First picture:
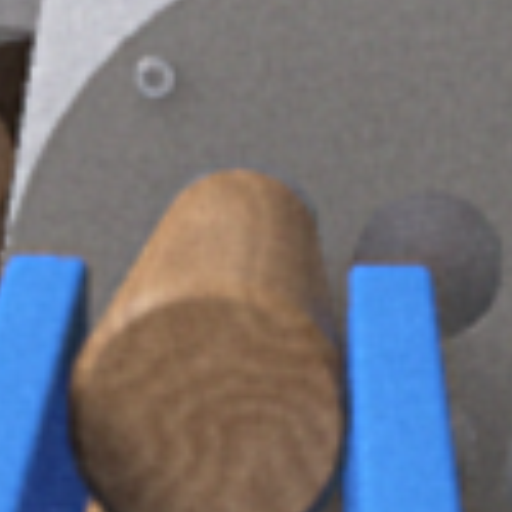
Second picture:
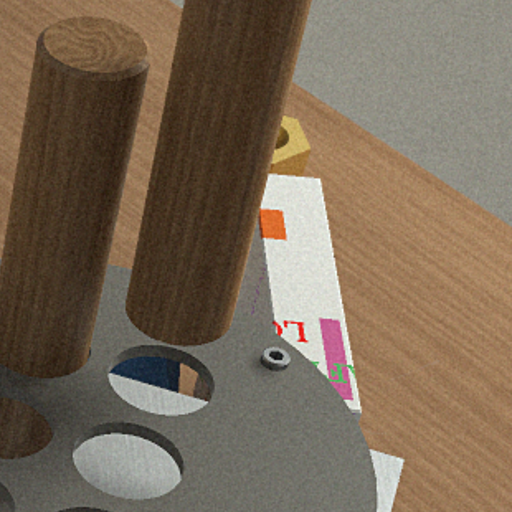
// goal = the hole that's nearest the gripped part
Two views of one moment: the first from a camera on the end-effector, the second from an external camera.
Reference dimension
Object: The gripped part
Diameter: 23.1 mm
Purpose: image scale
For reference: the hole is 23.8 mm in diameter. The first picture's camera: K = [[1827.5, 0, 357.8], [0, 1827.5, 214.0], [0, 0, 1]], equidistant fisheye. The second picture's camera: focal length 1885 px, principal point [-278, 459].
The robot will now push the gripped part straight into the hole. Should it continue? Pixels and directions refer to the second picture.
Yes. It's lined up and straight, so guide it straight in.
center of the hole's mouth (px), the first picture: [243, 239]
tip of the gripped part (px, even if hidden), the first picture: [238, 250]
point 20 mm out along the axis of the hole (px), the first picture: [238, 251]
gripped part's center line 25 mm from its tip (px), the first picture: [234, 273]
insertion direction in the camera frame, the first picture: [-0.03, -0.07, 1.00]
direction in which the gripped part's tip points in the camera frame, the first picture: [-0.04, -0.10, 0.99]
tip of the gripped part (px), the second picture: [177, 315]
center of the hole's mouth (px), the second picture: [161, 379]
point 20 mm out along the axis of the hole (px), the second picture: [178, 311]
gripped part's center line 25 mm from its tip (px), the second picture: [197, 224]
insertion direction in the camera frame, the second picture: [-0.02, 0.71, 0.70]
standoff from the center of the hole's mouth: 19 mm
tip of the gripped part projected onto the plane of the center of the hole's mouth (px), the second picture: [161, 379]
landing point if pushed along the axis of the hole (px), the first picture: [243, 238]
